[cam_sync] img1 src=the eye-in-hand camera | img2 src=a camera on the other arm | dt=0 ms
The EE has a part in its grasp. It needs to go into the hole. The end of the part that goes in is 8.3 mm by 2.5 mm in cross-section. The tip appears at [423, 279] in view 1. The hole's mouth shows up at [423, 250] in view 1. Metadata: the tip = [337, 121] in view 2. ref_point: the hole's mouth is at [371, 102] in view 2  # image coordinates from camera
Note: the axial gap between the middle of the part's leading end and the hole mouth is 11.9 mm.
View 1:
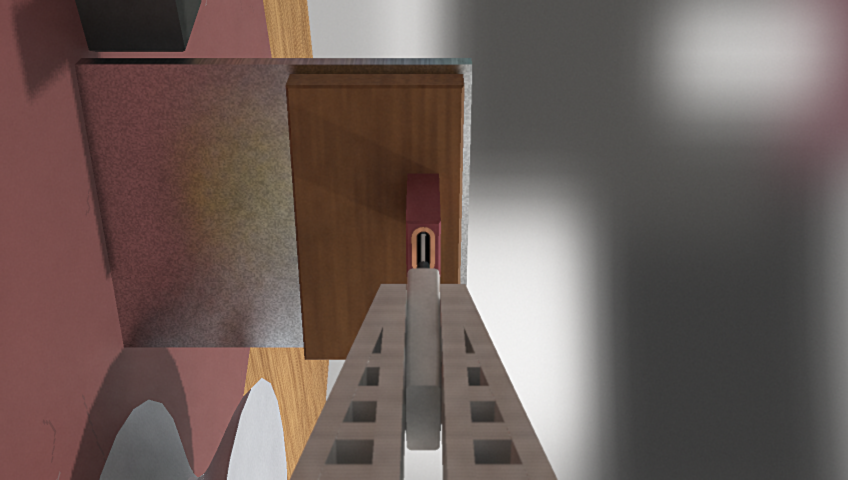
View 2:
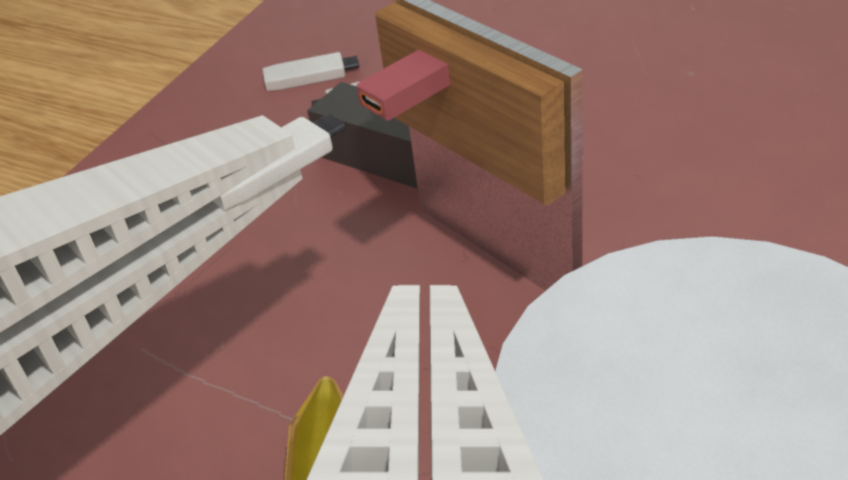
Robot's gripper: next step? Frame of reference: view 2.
It's lined up and straight, so guide it straight in.
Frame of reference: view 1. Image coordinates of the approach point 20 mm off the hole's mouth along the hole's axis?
[423, 302]
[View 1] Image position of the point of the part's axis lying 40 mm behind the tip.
[423, 413]
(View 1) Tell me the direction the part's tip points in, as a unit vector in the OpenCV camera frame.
[0.00, -0.46, 0.89]
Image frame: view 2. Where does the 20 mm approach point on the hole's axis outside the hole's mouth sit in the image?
[314, 135]
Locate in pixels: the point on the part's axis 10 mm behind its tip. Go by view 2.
[308, 138]
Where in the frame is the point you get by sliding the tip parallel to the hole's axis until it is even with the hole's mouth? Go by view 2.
[370, 102]
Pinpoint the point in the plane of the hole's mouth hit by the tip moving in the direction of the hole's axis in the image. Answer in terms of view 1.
[423, 249]
